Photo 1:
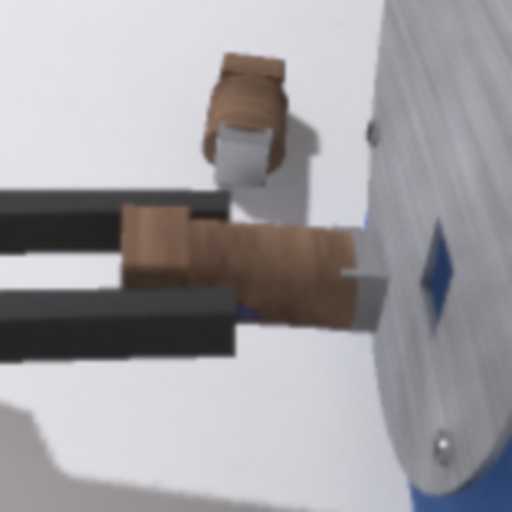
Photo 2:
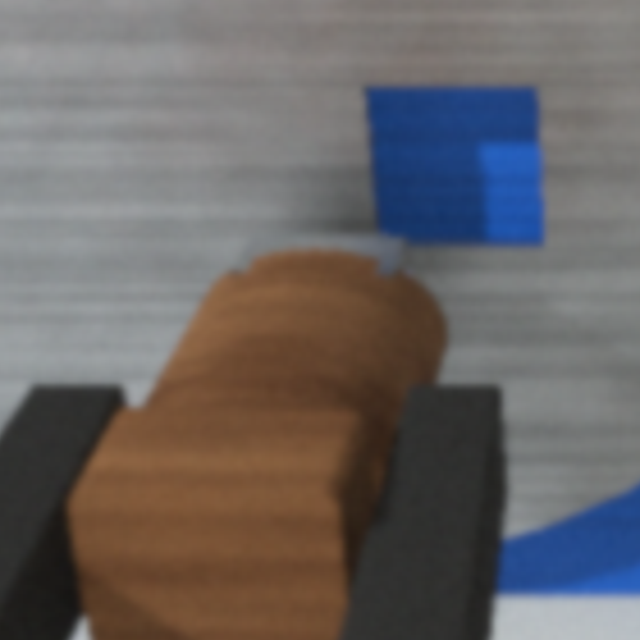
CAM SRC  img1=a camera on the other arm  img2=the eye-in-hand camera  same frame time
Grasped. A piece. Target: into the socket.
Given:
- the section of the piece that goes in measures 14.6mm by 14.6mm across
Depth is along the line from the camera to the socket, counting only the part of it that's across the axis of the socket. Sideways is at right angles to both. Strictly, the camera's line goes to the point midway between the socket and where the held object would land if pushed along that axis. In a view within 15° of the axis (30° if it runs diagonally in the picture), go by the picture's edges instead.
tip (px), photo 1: [378, 281]
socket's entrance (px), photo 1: [436, 277]
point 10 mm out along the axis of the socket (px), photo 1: [382, 273]
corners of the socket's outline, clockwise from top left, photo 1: [438, 214], [454, 271], [433, 342], [419, 283]
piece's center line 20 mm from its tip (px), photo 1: [277, 274]
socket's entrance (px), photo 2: [456, 167]
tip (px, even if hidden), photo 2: [335, 302]
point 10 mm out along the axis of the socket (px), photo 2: [442, 205]
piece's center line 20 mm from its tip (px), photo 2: [294, 398]
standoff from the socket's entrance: 7.2 mm
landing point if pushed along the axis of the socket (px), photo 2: [349, 272]
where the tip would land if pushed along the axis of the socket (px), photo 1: [414, 284]

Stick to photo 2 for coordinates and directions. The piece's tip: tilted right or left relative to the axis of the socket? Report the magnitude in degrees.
1° left

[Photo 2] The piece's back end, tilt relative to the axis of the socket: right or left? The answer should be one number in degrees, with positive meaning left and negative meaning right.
-1

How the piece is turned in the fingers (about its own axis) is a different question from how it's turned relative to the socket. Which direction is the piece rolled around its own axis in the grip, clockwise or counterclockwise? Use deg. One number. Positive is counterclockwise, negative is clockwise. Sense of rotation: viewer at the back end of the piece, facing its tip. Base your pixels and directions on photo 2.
-1

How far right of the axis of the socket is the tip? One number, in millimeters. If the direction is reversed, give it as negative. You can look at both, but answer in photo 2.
-5.7

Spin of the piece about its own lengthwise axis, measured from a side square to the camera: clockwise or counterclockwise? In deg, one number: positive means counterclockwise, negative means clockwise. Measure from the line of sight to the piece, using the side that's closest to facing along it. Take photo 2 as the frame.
24

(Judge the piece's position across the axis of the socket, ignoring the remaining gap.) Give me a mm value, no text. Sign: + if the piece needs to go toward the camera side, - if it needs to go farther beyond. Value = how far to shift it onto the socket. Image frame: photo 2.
14.9
